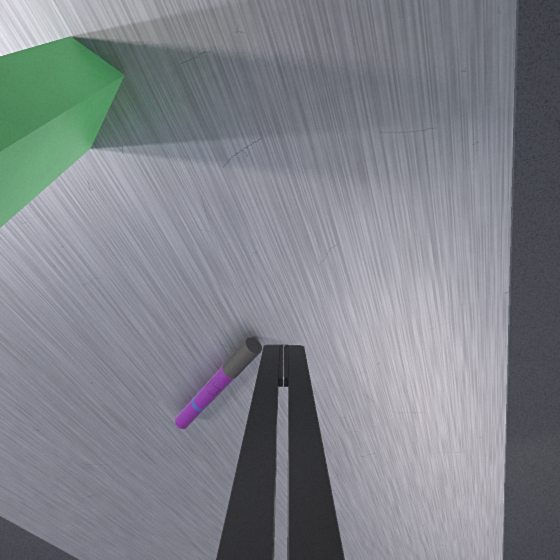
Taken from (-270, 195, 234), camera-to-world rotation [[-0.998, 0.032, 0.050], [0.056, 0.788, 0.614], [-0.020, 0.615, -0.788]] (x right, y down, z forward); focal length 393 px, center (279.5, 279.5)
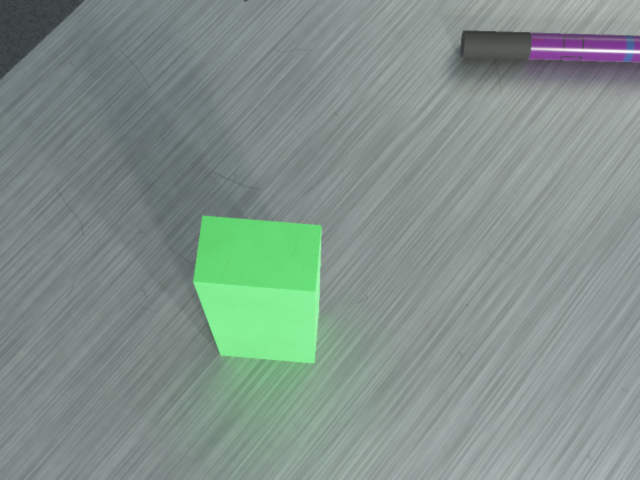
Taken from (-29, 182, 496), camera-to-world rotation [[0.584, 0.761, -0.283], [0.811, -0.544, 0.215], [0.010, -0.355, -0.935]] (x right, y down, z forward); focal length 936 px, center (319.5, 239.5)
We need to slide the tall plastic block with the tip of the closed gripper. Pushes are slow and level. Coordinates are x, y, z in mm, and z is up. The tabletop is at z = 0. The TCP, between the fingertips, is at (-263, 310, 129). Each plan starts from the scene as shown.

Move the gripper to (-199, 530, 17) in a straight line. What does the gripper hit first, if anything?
Nothing

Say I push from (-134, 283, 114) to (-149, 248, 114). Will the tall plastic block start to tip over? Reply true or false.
true

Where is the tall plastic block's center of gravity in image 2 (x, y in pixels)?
(265, 298)

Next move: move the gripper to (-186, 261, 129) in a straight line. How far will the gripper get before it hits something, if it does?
All the way

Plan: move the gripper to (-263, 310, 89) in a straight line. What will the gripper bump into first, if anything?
Nothing
